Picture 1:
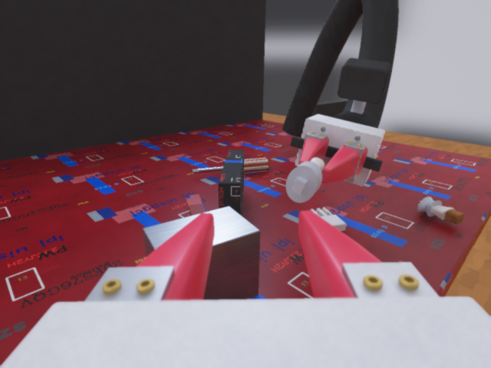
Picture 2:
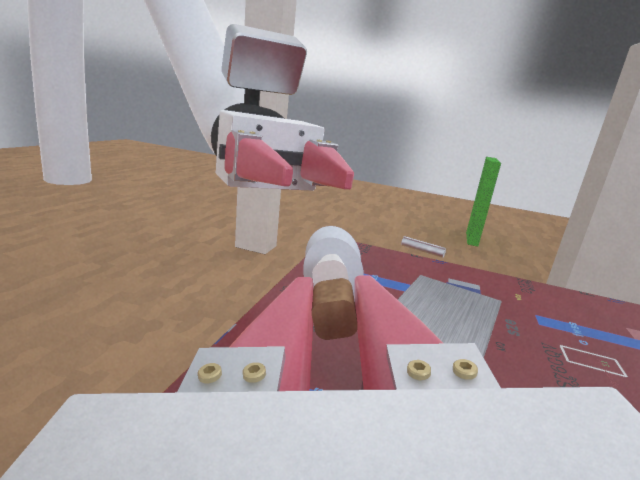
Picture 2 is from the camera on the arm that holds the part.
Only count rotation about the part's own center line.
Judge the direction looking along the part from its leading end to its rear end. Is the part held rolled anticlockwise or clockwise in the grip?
Clockwise

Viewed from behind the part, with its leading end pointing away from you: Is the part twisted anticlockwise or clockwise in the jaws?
Anticlockwise

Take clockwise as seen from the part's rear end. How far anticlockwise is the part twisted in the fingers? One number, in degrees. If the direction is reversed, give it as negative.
8.1

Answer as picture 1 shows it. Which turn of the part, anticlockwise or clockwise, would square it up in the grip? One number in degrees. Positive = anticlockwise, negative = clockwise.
8.1
